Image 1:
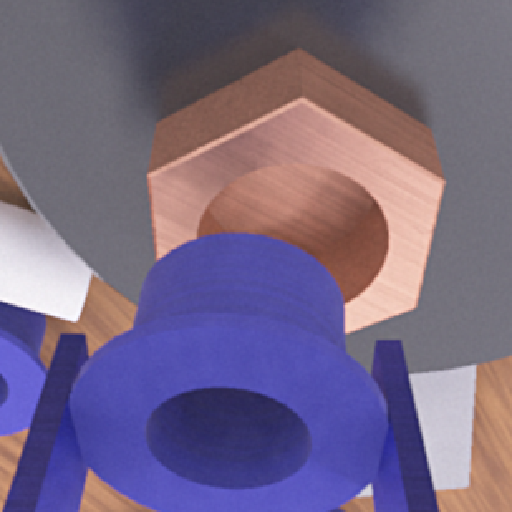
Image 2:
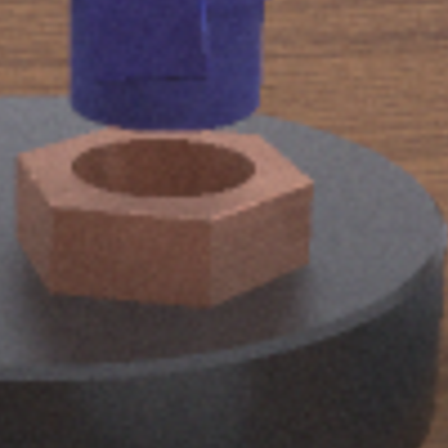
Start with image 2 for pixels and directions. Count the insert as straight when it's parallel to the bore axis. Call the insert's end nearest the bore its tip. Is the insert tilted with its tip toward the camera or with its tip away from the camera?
It's tilted 3° with its tip away from the camera.
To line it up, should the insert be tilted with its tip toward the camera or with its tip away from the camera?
Tilt it 3° with its tip toward the camera.
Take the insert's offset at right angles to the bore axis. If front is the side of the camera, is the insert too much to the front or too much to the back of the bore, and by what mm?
Too much to the front, 6.9 mm.
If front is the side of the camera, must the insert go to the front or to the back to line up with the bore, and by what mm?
To the back, 6.9 mm.
